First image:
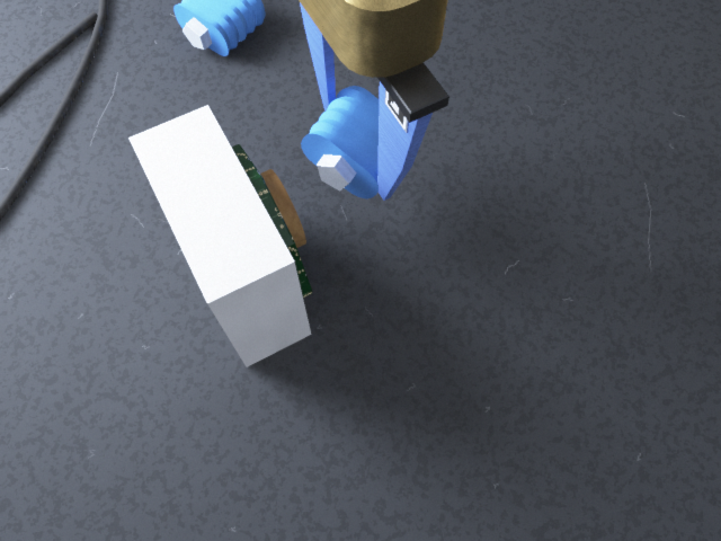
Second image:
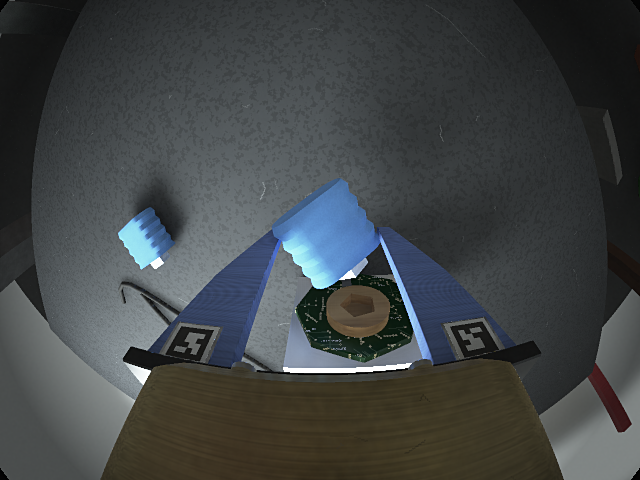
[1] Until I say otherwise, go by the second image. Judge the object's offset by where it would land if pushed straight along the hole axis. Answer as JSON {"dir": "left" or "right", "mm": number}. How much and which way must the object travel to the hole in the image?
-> {"dir": "right", "mm": 4.4}
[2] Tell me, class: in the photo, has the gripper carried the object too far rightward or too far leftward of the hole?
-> It has carried it too far leftward.
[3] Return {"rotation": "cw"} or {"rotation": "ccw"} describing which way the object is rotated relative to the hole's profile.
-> {"rotation": "ccw"}
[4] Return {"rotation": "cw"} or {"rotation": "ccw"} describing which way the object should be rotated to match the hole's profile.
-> {"rotation": "cw"}
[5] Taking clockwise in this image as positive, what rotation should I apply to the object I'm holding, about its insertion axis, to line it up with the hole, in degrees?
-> +24°
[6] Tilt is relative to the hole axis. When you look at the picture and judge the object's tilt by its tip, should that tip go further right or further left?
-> The tip should go further left.
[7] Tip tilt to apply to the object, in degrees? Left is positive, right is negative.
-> +32°
